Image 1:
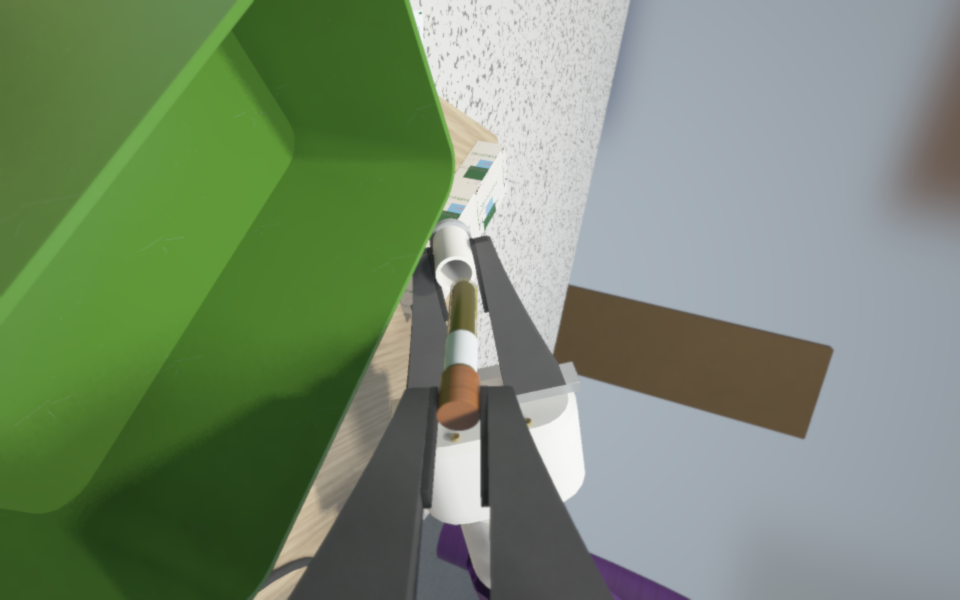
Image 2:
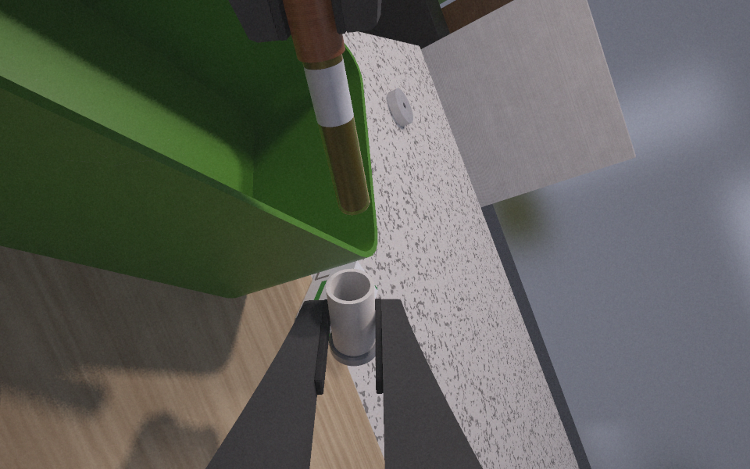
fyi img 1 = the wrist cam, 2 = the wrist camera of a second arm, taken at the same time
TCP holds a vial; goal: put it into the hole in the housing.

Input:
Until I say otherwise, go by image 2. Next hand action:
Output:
Tilt the vial's rear end 7 degrees to the right, pivoting on its leading end. Move the vial 3 mm to the left and 9 mm nearer to the camera. Then push it straight in.
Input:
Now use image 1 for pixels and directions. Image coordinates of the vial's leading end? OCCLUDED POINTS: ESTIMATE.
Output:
(463, 288)
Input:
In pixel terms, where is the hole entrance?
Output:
(455, 274)
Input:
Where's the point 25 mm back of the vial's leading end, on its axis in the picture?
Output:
(462, 332)
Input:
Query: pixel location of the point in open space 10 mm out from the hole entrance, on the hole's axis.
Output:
(457, 287)
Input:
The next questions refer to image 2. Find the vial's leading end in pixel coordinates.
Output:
(354, 206)
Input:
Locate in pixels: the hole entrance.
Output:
(350, 285)
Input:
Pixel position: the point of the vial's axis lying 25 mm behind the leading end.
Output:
(338, 134)
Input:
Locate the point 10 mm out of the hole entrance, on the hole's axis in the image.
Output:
(348, 263)
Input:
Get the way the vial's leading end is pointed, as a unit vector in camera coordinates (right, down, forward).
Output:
[0.14, 0.74, 0.65]
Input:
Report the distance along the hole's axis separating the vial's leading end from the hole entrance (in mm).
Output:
26
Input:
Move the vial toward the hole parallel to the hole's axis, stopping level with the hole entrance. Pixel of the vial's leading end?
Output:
(358, 266)
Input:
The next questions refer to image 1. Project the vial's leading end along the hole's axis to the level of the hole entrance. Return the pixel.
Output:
(457, 253)
